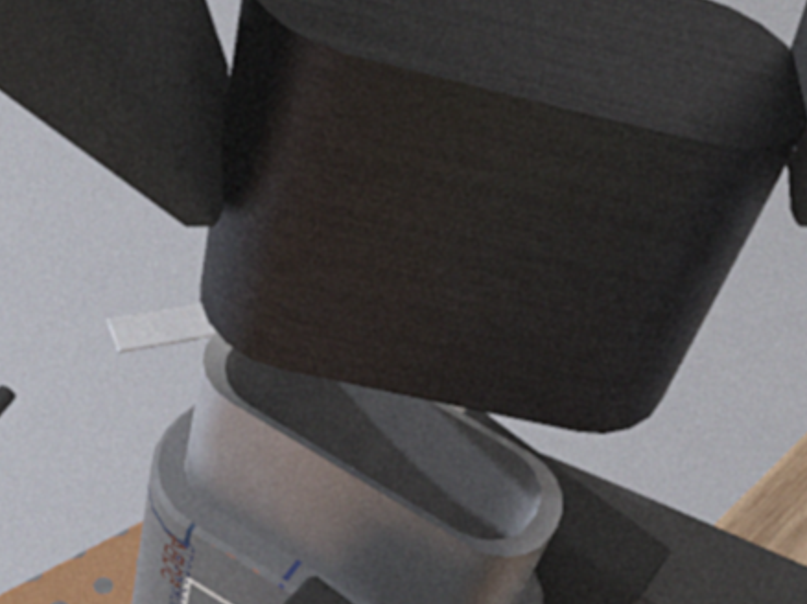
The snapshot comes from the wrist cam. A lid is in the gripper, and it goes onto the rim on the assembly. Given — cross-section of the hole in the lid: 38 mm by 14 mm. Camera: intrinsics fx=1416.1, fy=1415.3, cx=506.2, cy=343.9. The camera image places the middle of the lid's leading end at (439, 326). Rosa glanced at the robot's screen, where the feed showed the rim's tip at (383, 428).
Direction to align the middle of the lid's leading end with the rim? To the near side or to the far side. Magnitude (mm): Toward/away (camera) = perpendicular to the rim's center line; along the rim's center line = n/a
near side, 4.5 mm
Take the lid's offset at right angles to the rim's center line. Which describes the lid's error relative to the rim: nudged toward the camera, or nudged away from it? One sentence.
It's nudged away from the camera.
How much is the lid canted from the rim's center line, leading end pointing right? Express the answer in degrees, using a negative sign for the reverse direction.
+1
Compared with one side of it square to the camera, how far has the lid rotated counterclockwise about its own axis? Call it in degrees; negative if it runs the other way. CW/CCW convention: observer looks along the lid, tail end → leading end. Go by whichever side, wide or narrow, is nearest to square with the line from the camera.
+8
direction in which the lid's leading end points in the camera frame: [-0.25, 0.65, 0.71]
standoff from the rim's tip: 10.8 mm
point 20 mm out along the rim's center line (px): (431, 285)
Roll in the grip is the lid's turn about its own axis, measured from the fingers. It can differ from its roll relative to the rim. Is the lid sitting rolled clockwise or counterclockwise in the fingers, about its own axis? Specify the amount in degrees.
clockwise, 3°
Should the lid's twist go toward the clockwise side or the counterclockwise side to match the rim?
clockwise
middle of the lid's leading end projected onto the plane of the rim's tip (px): (413, 398)
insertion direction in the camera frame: [-0.26, 0.63, 0.73]
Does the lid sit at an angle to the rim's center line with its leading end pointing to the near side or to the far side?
near side
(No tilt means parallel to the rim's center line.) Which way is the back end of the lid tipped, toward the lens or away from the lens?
Away from the lens
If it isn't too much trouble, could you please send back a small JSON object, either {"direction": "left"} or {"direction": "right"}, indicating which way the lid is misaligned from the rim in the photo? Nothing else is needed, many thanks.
{"direction": "right"}
